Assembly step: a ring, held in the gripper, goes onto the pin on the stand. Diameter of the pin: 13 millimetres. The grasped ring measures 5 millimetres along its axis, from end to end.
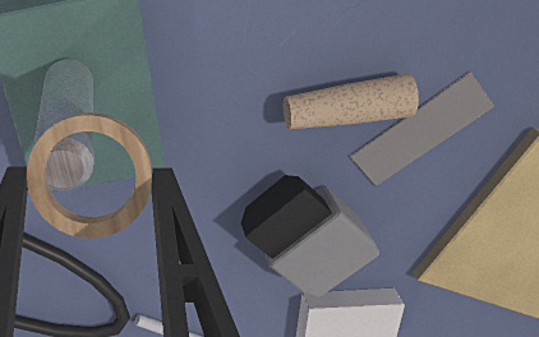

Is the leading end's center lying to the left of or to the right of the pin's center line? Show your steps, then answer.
Leading end at (91, 173), pin at (62, 169)
Gap along the axis ≈ 4.1 mm
Pushed straight on, it lands at (91, 162)
Its miss has a component of 28.8 px right
Scale that way ≈ 4.88 px/mm
Offset = 28.8 / 4.88 = 5.9 mm
So: Right
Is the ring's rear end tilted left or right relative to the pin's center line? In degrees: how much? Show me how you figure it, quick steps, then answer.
Leading end at (91, 173)
10 mm back along its center line: (85, 184)
If it were straight, that would be at (91, 200)
The difference has a component of 6.3 px left
At about 5.41 px/mm, that's 6.3 / 5.41 = 1.2 mm
Its rear end leans asin(1.2 / 10) = 7° that way, so its leading end points right
So: Left, 7°
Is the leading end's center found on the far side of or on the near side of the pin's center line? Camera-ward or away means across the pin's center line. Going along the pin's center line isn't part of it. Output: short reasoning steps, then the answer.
Leading end at (91, 173), pin at (62, 169)
Gap along the axis ≈ 4.1 mm
Pushed straight on, it lands at (91, 162)
Its miss has a component of 7.7 px to the near side
Scale that way ≈ 4.23 px/mm
Offset = 7.7 / 4.23 = 1.8 mm
So: Near side
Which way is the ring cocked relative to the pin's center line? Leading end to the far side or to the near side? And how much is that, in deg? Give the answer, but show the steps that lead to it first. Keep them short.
If it were straight, the ring would be seen about 31° from end-on
It's seen about 13° from end-on
Its rear end leans 31 - 13 = 18° to the near side, so its leading end points to the far side
So: Far side, 18°
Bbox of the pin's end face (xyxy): [40, 150, 83, 187]
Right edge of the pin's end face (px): (83, 170)
